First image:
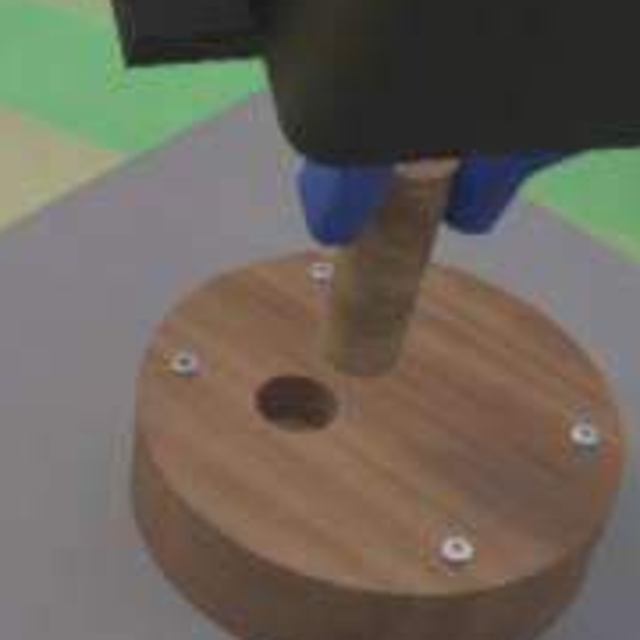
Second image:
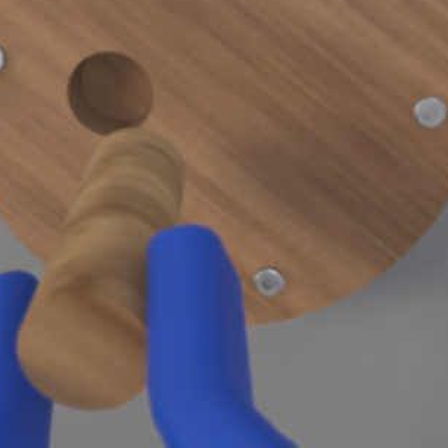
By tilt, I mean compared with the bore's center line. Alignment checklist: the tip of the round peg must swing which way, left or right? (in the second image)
right

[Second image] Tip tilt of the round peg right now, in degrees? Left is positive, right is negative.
+2.5°

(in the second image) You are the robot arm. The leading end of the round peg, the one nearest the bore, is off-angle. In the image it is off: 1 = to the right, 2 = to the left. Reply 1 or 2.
2

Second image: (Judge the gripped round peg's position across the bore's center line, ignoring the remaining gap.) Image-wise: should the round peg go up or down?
Up

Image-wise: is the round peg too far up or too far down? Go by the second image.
Too far down

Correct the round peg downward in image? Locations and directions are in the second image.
No

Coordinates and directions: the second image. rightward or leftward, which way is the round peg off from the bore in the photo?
rightward

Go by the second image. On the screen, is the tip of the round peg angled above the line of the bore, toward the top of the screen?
Yes

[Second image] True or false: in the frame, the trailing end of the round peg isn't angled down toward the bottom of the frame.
False
